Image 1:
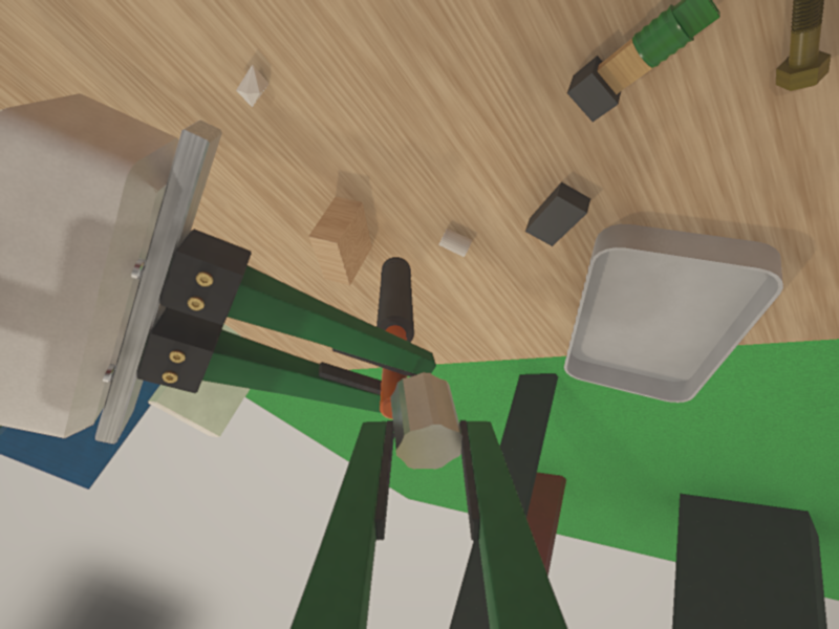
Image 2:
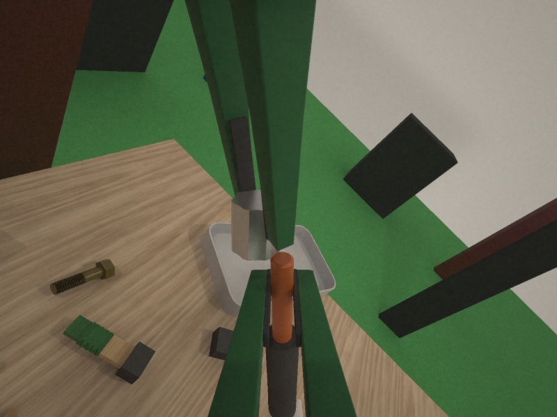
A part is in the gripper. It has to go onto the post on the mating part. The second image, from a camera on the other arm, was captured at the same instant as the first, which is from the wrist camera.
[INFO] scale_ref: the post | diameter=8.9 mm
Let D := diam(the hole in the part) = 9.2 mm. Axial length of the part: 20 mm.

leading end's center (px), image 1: (420, 395)
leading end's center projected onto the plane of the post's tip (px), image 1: (420, 391)
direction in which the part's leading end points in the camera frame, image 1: [-0.12, -0.57, 0.81]
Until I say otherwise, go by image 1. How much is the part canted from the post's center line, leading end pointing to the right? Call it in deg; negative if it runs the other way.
-4.9
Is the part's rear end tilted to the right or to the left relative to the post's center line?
right
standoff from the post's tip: 1.5 mm
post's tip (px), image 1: (394, 410)
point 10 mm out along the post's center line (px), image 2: (282, 236)
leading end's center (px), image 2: (255, 247)
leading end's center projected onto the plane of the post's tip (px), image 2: (256, 250)
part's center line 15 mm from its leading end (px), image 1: (427, 433)
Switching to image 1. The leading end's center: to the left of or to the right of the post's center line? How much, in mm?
right, 8.4 mm
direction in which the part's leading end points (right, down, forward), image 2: [-0.06, 0.90, 0.43]
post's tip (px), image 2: (282, 257)
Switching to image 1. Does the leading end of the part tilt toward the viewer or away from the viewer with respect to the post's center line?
toward
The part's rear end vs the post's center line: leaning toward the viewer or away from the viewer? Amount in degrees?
away, 7.4 degrees
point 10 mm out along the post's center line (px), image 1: (393, 432)
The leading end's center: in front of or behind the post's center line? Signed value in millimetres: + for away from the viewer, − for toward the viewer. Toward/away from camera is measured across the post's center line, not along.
-6.8
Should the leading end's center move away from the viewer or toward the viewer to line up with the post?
away
